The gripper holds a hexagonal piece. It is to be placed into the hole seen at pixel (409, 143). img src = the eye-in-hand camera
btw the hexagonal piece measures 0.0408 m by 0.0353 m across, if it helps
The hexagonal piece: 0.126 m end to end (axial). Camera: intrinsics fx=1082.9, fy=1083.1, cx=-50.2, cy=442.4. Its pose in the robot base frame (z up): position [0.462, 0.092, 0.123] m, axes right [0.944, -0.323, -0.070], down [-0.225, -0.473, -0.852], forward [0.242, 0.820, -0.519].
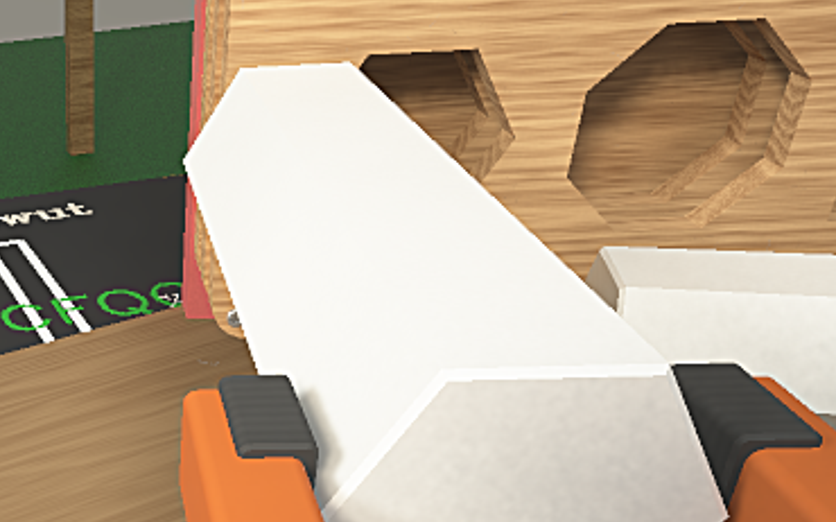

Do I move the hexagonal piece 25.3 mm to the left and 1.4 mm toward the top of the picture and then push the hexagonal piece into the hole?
Not yet. That move goes the wrong way. Move the hexagonal piece 25.3 mm to the right and 1.4 mm toward the top of the picture. Then guide it straight in.

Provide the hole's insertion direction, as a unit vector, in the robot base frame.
[0.39, 0.92, 0.00]

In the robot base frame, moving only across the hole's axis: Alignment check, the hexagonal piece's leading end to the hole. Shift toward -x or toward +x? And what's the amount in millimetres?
23.3 mm +x

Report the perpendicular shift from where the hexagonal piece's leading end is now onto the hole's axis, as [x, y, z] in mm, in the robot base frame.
[23.3, -10.0, -0.4]

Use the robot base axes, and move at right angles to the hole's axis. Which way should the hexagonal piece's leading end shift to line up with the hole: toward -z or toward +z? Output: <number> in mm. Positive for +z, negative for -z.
-0.4
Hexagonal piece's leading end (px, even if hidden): x=286, y=155
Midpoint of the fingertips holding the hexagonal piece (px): x=460, y=432
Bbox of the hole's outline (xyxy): [310, 49, 511, 228]
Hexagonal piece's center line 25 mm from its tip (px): x=311, y=196
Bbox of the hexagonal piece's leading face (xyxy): [193, 66, 381, 236]
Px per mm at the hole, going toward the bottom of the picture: 5.0
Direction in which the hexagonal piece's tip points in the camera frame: [0.07, -0.52, 0.85]
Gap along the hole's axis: 5.2 mm
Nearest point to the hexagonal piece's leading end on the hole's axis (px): x=416, y=150
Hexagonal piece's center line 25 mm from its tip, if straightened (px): x=311, y=196
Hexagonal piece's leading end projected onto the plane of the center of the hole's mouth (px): x=281, y=147
